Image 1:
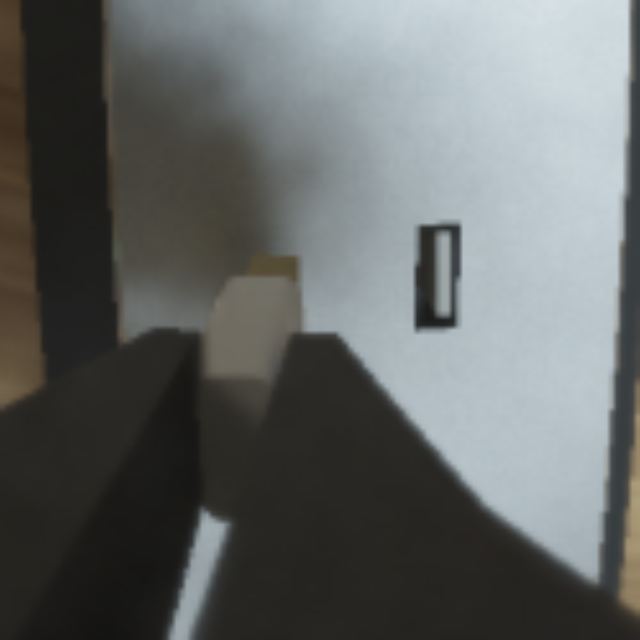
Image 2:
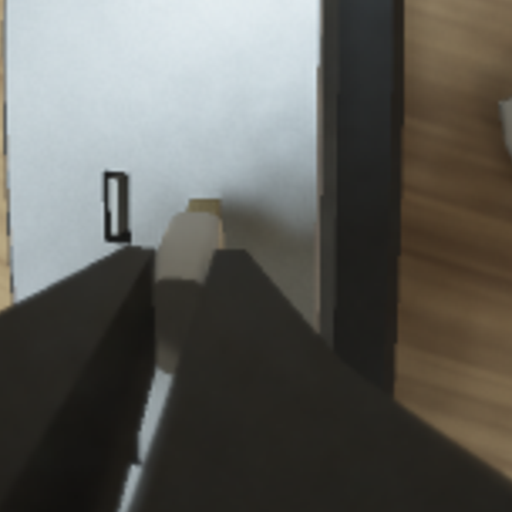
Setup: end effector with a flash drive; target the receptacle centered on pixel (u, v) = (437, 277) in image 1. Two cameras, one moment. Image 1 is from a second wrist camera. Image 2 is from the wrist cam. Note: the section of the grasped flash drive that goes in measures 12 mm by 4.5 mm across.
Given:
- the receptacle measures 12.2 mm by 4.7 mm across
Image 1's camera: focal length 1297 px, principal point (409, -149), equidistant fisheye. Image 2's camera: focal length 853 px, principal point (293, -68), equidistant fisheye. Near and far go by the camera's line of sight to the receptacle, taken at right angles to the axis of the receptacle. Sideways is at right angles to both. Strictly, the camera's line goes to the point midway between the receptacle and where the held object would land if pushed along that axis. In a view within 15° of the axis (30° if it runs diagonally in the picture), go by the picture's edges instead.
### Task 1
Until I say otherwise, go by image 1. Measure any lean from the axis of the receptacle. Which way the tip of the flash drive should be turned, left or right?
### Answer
It should be turned to the left.
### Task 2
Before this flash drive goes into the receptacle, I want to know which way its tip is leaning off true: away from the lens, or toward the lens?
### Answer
Away from the lens
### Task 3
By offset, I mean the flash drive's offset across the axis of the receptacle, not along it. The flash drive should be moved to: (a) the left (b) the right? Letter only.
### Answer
b
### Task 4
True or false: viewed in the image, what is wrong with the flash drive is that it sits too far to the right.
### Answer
False
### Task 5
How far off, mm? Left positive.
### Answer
15.9 mm
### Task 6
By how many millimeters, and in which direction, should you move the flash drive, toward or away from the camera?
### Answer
8.3 mm away from the camera
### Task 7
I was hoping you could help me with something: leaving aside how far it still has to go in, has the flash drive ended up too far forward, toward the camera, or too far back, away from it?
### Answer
forward
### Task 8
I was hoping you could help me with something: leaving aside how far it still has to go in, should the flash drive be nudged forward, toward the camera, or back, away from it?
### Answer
back
